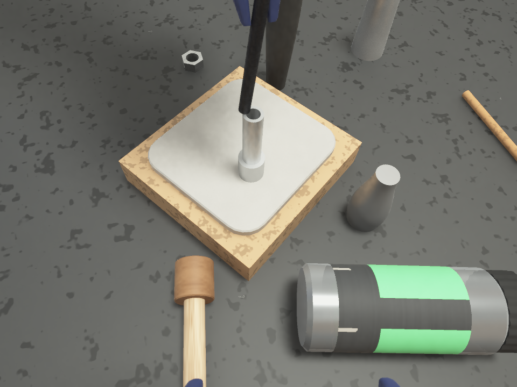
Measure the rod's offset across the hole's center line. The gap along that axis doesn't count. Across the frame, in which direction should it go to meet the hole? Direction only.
right
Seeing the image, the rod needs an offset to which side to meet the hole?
The right
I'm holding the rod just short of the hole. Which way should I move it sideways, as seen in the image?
Right.
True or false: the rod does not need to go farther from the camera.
True
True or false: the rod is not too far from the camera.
False
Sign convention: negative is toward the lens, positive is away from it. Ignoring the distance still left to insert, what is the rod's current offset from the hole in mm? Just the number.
1.3
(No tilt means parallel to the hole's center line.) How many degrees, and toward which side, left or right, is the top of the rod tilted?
6 degrees, right
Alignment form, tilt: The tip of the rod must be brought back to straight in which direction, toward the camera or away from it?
The tip must be brought back 2° away from the camera.
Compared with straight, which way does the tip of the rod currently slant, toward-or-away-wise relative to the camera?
Toward the camera
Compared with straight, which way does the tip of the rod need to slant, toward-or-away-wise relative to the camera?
Away from the camera
